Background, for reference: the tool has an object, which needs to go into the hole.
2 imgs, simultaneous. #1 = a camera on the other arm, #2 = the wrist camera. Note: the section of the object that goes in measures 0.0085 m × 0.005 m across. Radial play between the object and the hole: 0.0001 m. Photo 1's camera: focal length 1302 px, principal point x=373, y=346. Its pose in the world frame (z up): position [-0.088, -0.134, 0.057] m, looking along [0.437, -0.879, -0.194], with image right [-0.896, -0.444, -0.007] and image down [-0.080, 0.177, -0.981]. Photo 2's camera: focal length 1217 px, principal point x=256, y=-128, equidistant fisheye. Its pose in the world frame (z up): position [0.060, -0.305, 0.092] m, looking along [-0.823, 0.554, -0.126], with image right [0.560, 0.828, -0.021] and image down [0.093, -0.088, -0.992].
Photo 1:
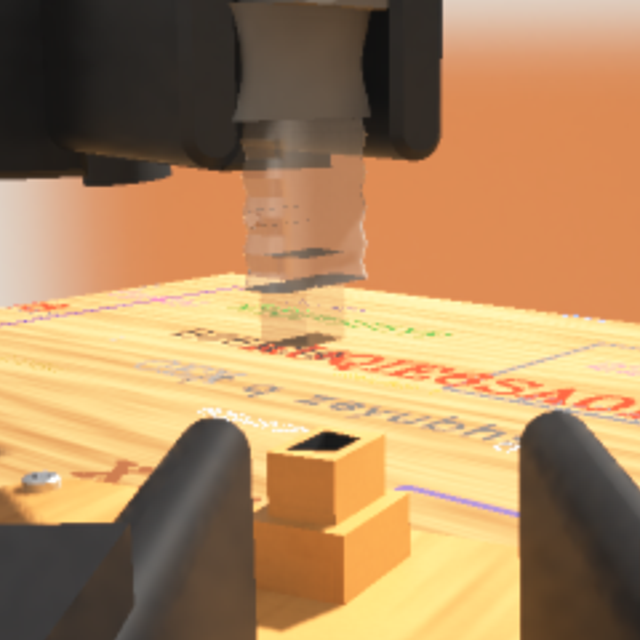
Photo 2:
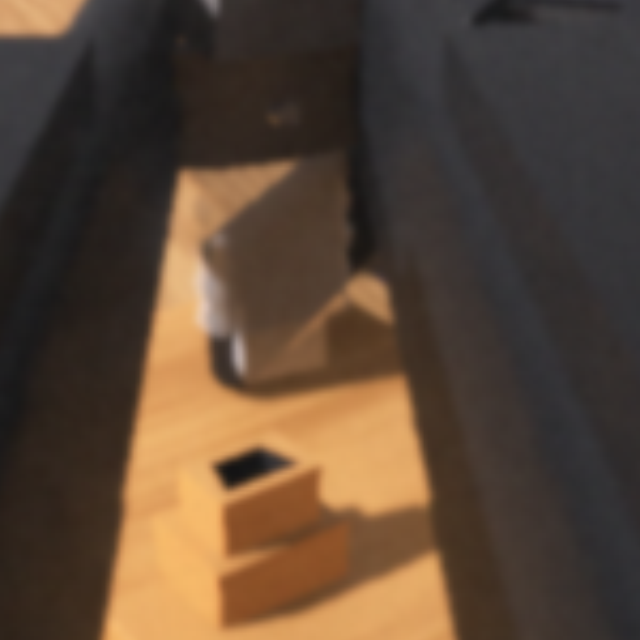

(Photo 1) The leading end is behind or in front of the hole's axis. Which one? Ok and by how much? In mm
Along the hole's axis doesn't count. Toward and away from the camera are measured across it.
2.2 mm in front
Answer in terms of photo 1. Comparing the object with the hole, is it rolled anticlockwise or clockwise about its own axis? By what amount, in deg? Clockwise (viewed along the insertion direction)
12° clockwise
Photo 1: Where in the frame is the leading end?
x=308, y=340
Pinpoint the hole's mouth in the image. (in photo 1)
x=327, y=442
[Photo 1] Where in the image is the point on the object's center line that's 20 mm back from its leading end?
x=304, y=140
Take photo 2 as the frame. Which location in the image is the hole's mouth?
x=249, y=466
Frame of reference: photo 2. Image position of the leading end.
x=274, y=364
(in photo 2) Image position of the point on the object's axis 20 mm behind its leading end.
x=270, y=172
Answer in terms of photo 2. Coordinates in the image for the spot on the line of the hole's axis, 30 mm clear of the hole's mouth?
x=242, y=191
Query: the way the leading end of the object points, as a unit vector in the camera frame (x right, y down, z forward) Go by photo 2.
[0.02, 0.99, 0.13]
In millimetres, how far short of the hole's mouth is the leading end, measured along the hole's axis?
11.3 mm
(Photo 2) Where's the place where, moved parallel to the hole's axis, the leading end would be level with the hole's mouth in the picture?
x=276, y=459
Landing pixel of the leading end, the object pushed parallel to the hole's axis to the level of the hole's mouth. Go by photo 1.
x=309, y=448
